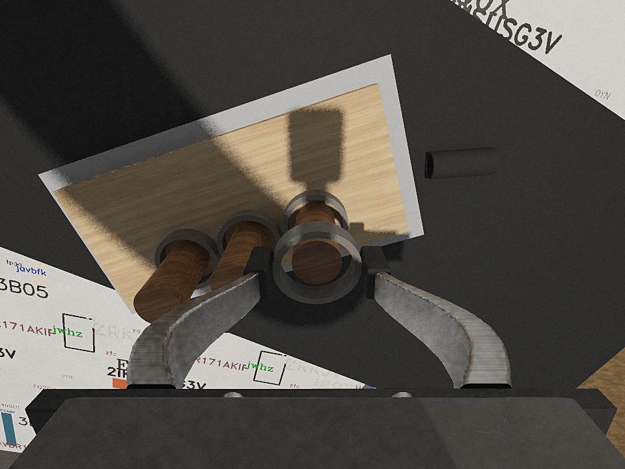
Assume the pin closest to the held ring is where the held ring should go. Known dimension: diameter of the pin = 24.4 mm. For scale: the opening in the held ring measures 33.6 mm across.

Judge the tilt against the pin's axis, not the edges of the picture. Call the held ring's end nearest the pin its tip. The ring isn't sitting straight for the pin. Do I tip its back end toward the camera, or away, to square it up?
Toward
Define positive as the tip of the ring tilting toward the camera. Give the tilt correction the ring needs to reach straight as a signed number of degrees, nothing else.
-5.8
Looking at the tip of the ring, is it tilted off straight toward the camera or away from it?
Toward
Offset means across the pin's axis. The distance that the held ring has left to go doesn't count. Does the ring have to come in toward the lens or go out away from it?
out
